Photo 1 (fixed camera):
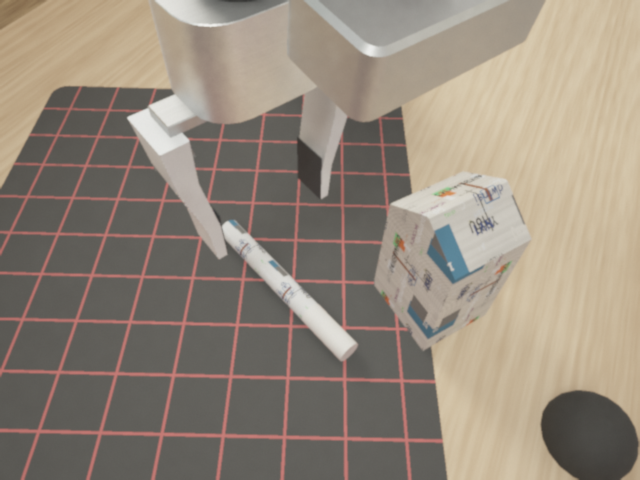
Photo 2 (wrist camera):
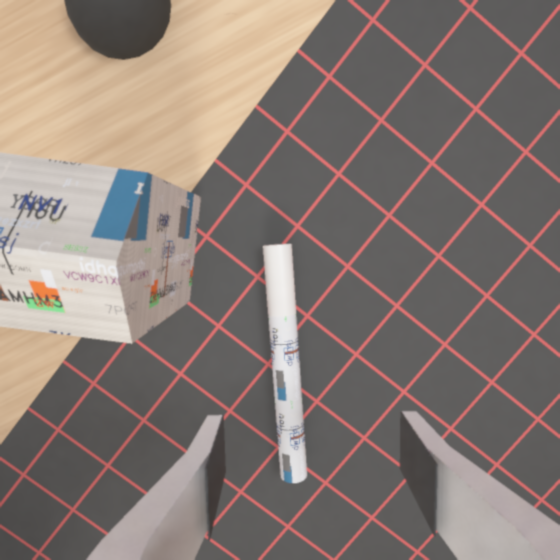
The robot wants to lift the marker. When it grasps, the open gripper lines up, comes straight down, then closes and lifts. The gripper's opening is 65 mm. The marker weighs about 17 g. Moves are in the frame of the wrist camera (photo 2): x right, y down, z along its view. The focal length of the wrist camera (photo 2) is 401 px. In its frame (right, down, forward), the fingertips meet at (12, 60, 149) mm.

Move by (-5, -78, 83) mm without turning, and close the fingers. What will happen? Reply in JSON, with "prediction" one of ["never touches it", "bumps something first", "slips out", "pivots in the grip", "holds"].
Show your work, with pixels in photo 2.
Open fingertips: (235, 250) and (347, 247)
Their height above the table: 5 mm
Way in: clear.
The fingers overlap it by 11 mm from their tips.
Width at the pads: 15 mm
Once gripped, the pads press on it head-on.
Weight: about 17 g
Center of mass: (285, 363), 64 mm horizontally from the middle of where it's gripped
The pads can hold that.
Answer: {"prediction": "holds"}

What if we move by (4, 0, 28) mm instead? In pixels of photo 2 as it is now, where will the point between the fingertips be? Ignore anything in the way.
(316, 416)

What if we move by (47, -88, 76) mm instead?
(384, 231)
